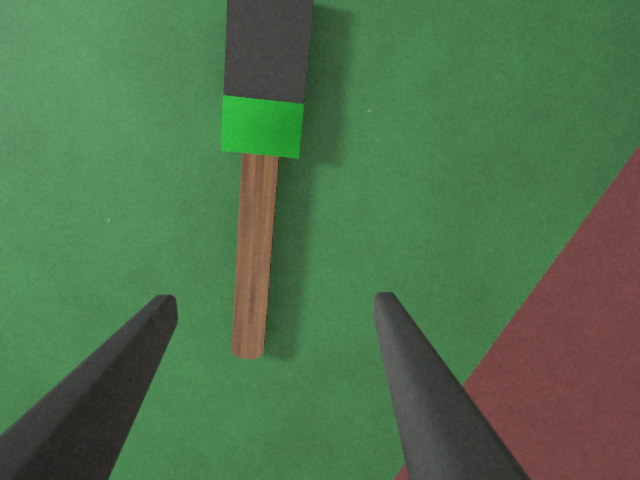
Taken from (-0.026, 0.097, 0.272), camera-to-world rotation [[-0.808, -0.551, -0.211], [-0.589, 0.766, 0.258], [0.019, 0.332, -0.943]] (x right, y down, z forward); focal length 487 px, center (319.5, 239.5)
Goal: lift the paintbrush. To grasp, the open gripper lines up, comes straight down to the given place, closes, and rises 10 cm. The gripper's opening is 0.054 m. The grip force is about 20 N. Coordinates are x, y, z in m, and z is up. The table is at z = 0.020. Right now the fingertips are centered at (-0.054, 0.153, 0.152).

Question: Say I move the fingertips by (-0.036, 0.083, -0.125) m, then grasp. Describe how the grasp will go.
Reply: It's held firmly, and lifts cleanly.
